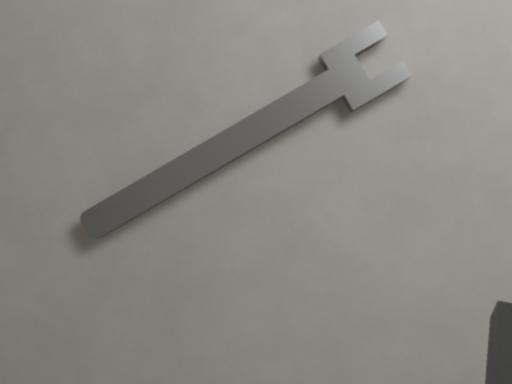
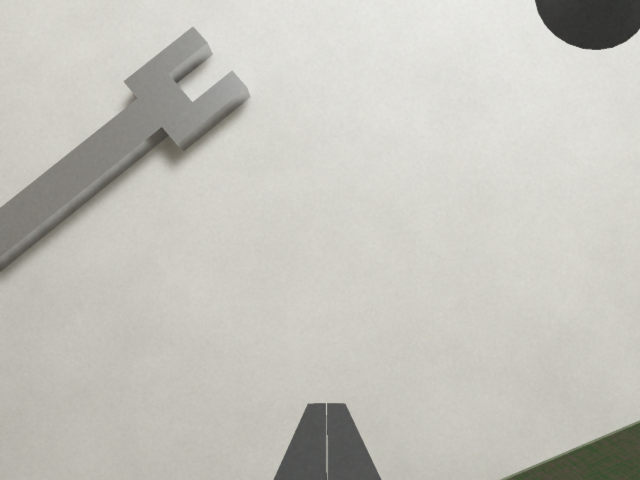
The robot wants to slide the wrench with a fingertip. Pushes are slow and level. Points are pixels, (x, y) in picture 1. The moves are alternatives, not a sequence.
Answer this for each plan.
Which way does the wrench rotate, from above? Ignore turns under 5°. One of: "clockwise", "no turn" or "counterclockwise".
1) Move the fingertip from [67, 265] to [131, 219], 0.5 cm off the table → no turn
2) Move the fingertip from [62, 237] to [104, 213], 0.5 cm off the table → no turn
